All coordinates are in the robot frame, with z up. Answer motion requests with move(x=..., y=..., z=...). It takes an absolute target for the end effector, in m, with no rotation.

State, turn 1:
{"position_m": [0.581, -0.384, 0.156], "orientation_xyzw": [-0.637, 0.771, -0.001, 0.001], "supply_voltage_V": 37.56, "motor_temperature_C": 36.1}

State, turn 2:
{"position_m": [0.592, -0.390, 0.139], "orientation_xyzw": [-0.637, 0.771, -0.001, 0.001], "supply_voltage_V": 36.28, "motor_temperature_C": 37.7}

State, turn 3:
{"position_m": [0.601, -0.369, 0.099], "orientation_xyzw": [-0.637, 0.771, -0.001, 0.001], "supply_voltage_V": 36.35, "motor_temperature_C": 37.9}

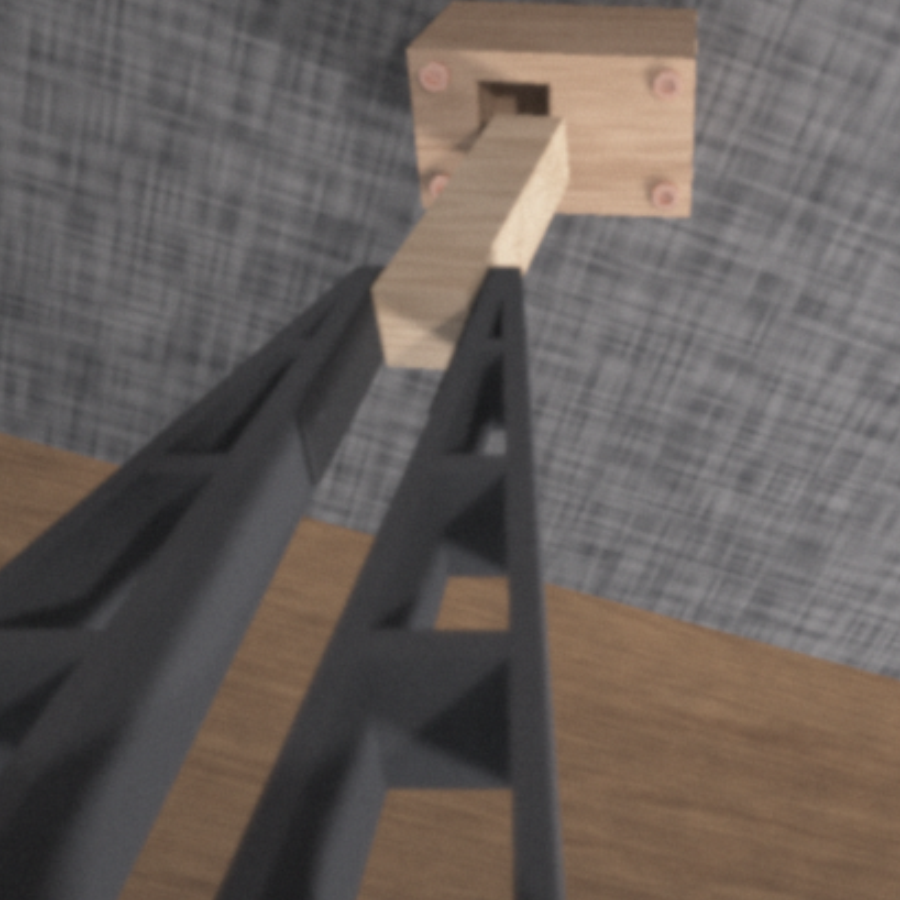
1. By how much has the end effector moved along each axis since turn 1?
[0.020, 0.015, -0.057]
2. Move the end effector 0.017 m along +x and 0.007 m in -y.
move(x=0.618, y=-0.376, z=0.099)
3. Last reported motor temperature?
37.9 C
